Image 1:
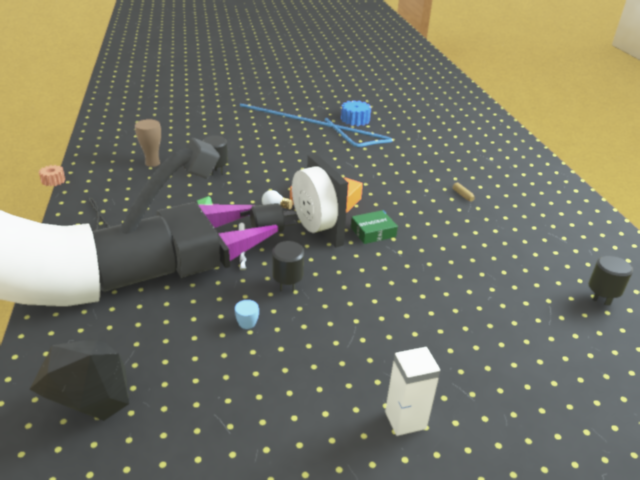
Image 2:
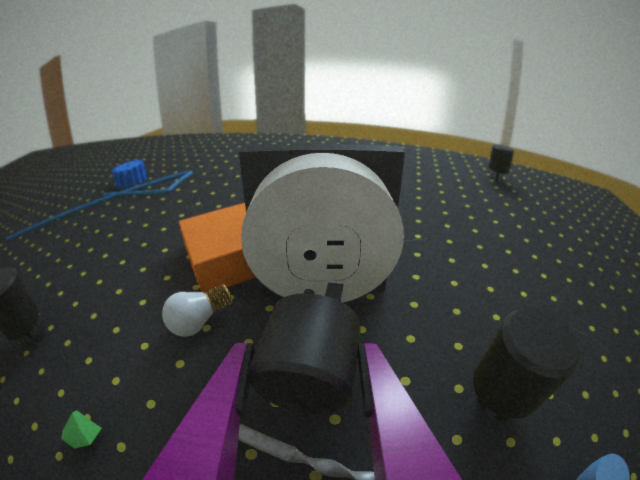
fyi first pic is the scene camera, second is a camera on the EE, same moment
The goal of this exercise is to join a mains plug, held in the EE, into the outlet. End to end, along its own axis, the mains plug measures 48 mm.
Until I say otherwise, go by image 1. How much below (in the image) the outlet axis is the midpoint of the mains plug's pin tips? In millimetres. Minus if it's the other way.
7.4

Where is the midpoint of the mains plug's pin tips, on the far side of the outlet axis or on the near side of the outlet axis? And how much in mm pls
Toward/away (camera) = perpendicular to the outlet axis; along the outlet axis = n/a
far side, 5.8 mm

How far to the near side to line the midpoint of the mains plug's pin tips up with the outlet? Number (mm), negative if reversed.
5.8

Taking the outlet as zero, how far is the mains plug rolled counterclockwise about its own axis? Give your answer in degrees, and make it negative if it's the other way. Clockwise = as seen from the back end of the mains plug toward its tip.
0

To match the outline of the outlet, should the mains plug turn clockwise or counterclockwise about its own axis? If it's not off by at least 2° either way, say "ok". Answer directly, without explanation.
ok

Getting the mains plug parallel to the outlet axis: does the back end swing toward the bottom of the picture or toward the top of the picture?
down

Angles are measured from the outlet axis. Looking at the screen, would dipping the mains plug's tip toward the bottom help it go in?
No

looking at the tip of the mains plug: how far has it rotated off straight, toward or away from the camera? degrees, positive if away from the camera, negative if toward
-9°

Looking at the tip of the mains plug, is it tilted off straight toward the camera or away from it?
Toward
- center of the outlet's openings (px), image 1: (306, 205)
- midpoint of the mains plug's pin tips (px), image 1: (294, 215)
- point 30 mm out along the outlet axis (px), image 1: (282, 211)
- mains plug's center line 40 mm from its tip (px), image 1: (259, 220)
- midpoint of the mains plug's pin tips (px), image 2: (323, 293)
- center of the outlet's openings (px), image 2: (323, 255)
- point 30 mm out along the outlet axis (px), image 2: (325, 303)
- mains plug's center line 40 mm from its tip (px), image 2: (302, 374)
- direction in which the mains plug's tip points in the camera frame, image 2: [0.18, -0.53, 0.83]
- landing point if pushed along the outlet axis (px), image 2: (322, 272)
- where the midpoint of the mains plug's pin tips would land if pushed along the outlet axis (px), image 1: (305, 212)
